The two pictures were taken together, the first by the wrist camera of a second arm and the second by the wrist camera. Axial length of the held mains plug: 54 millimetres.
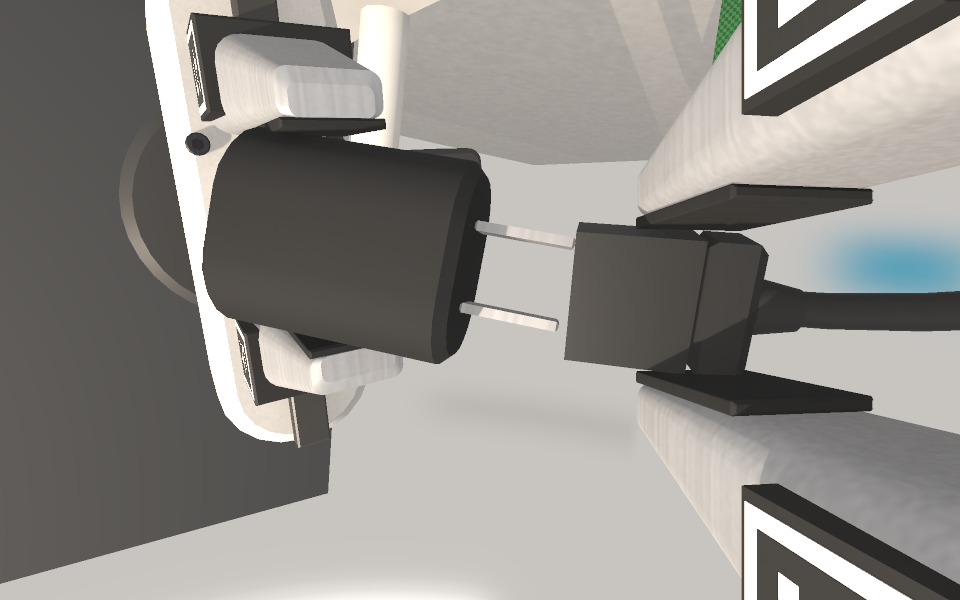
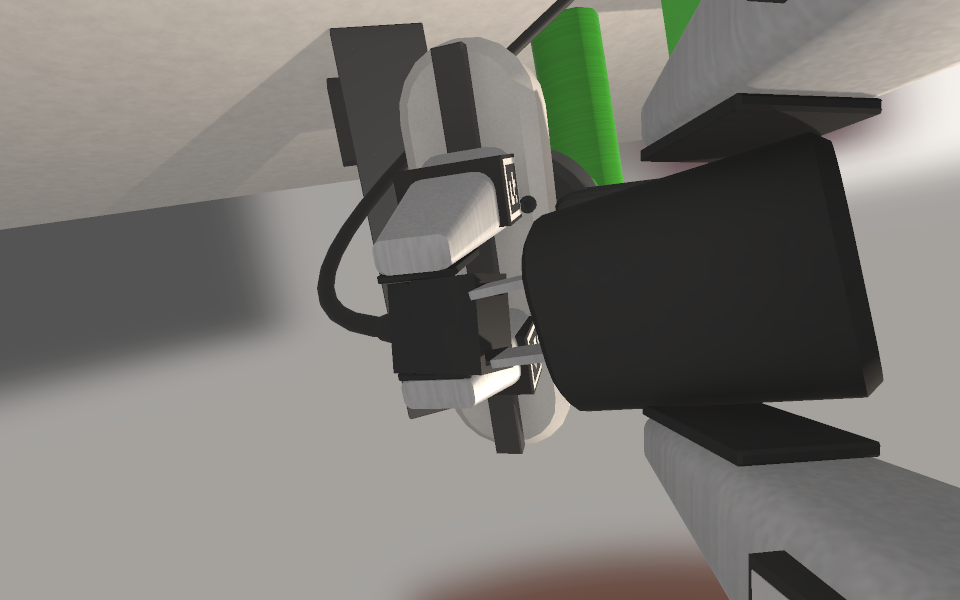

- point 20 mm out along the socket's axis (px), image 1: (441, 276)
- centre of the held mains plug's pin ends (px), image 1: (566, 285)
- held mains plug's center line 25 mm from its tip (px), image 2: (621, 301)
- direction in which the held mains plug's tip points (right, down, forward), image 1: [0.97, 0.19, -0.15]
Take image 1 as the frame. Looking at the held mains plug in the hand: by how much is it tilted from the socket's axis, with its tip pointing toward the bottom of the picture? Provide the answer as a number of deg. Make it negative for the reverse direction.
5.4
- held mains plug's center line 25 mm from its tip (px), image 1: (412, 255)
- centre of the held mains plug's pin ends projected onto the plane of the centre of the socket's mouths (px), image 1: (572, 285)
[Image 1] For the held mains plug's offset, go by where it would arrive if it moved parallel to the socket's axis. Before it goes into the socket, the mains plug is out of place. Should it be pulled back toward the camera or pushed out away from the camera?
Pulled back
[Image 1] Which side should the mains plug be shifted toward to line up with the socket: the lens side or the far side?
the lens side
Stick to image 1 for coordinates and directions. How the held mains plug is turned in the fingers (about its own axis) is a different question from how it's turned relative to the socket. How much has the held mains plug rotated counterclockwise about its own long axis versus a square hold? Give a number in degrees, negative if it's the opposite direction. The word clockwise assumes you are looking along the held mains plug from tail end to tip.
14.0
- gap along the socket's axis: 0.9 mm
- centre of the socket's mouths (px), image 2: (494, 322)
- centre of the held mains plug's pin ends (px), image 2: (488, 325)
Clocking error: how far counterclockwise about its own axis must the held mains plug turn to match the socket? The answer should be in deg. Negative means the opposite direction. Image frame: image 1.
-14.2
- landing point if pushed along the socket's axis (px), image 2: (484, 325)
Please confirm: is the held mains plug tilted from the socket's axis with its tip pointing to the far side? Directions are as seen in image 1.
yes
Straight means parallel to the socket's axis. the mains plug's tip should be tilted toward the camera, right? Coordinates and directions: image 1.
yes
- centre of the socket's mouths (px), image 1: (571, 288)
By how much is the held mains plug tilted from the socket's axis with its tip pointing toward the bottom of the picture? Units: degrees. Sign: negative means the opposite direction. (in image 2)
6.0
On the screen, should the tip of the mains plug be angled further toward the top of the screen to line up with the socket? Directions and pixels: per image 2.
Yes
